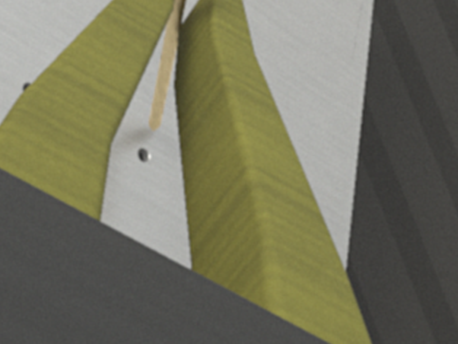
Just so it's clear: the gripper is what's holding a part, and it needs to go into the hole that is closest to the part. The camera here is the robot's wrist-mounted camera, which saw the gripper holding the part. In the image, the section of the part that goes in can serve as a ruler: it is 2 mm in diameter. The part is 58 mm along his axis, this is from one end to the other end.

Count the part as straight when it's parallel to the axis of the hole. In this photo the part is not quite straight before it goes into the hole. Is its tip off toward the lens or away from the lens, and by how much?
Away from the lens, 29°
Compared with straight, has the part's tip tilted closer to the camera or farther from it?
Farther from the camera.
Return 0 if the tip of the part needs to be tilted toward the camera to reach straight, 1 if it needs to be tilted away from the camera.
0
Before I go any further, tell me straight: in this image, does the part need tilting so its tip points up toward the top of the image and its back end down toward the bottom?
Yes
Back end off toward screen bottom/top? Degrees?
Toward screen top, 18°
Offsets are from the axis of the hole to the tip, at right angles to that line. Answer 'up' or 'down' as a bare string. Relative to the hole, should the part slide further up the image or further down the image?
down
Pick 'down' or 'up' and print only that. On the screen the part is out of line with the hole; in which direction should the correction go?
down
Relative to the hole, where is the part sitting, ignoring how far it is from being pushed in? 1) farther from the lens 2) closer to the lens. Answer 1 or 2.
1
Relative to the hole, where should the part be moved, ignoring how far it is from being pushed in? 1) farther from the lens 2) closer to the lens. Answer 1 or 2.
2
